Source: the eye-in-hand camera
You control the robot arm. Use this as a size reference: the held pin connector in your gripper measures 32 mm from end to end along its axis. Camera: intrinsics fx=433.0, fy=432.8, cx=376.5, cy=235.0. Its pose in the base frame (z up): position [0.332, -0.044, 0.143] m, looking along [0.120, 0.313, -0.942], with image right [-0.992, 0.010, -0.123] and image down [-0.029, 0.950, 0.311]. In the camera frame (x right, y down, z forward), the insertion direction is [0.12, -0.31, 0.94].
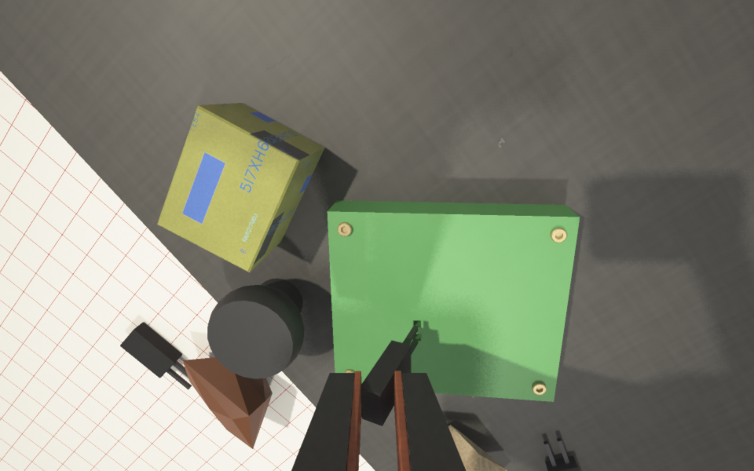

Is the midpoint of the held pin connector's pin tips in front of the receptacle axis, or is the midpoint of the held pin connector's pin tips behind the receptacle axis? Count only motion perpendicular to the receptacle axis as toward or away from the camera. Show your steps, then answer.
Tip at (416, 334), receptacle at (417, 331)
Gap along the axis ≈ 7.0 mm
Pushed straight in, it lands at (416, 323)
Its miss has a component of 8.0 px toward the viewer
Scale that way ≈ 2.64 px/mm
Offset = 8.0 / 2.64 = 3.0 mm
Final answer: In front
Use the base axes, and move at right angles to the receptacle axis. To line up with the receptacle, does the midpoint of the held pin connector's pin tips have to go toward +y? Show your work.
Move to the right ≈ 0.3 mm, along [-1.00, 0.04, 0.00]
Move away from the viewer ≈ 3.0 mm, along [0.04, 1.00, 0.00]
y: 0.3 × 0.04 + 3.0 × 1.0 = 3.0 mm
Final answer: Yes
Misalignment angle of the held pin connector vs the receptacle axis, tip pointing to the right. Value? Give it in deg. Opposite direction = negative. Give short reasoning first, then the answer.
Tip at (416, 334)
30 mm back along its center line: (374, 401)
If it were straight, that would be at (411, 396)
The difference has a component of 37.0 px to the left
At about 3.9 px/mm, that's 37.0 / 3.9 = 9.5 mm
Its rear end leans asin(9.5 / 30) = 18° that way, so its tip points to the right
Final answer: 18
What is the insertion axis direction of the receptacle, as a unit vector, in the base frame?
[0.00, 0.00, -1.00]
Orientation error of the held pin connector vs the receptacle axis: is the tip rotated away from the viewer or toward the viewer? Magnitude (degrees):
8° toward
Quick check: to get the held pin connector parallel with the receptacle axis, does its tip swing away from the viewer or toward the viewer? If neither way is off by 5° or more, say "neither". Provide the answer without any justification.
Away
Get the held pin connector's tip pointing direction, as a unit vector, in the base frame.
[-0.32, -0.12, -0.94]
